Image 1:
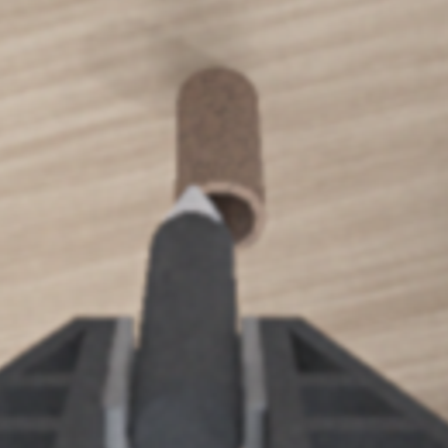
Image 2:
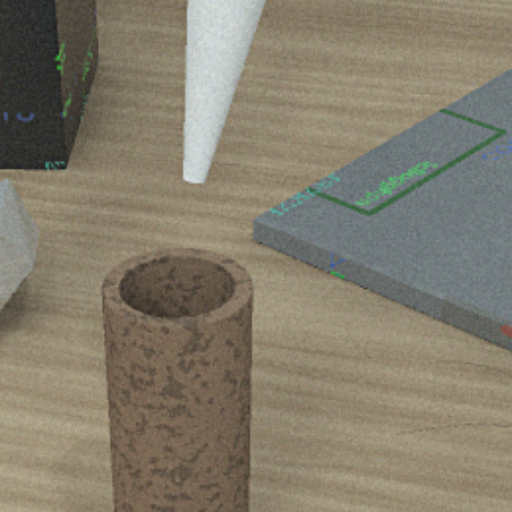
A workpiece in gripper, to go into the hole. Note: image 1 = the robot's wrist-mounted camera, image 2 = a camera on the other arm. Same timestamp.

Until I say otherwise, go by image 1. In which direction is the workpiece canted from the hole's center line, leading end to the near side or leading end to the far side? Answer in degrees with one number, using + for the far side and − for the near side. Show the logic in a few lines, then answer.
Leading end at (193, 193)
50 mm back along its center line: (190, 304)
If it were straight, that would be at (193, 429)
The difference has a component of 106.8 px to the near side
At about 6.03 px/mm, that's 106.8 / 6.03 = 17.7 mm
Its tail end leans asin(17.7 / 50) = 21° that way, so its leading end points to the far side
So: 21

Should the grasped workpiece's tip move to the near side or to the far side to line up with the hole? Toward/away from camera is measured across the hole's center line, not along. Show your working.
Image 1: leading end at (193, 193), hole at (220, 219)
Image 2: leading end at (193, 180), hole at (177, 286)
Let g be the gap along the axis, d the offset away from image 1's camera, and s the offset to the right in image 1
s ≈ -4.1 mm
In image 1 it looks -4.2 mm out along the axis: 0.6 g + 0.8 d + 0.01 s = -4.2
In image 2 it looks 10.1 mm out along the axis: 0.86 g - 0.42 d - 0.28 s = 10.1
Solving: g = 5.8 mm, d = -9.5 mm
So: far side
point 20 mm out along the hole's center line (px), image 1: (222, 300)
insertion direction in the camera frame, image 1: [-0.01, -0.63, 0.77]
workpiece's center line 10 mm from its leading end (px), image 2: (212, 74)
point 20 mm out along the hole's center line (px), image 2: (173, 85)
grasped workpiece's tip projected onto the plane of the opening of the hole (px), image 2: (194, 233)
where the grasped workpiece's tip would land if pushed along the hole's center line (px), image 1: (193, 171)
